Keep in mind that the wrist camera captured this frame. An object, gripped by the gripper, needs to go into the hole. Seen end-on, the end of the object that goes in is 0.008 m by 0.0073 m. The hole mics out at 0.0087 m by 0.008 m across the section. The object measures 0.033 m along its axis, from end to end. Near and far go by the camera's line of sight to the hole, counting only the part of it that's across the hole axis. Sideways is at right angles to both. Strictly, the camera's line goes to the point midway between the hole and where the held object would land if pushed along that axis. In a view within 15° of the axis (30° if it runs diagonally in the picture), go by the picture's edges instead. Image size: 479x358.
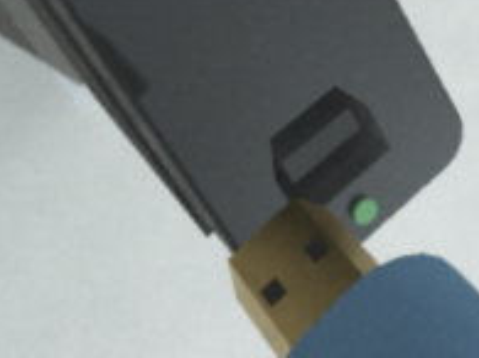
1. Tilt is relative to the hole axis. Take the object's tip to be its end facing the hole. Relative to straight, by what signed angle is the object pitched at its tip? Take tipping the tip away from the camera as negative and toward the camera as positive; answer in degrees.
+2°

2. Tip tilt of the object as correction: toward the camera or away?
As correction, the tip should be tilted 2° away from the camera.

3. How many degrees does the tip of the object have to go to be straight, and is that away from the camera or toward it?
2°, away from the camera

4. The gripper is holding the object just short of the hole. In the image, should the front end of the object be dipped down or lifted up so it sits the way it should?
down

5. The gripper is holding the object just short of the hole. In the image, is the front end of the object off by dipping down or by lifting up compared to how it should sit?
up

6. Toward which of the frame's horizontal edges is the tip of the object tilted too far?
Toward the top edge

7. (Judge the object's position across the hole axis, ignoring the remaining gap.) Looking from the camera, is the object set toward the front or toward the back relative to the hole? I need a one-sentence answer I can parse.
It is set toward the front.

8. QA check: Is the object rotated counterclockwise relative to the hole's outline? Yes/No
Yes

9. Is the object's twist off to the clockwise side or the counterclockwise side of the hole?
counterclockwise

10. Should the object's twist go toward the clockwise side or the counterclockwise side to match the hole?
clockwise

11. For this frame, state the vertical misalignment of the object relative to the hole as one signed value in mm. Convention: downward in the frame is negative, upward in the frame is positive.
-7.0 mm

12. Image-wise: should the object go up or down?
Up
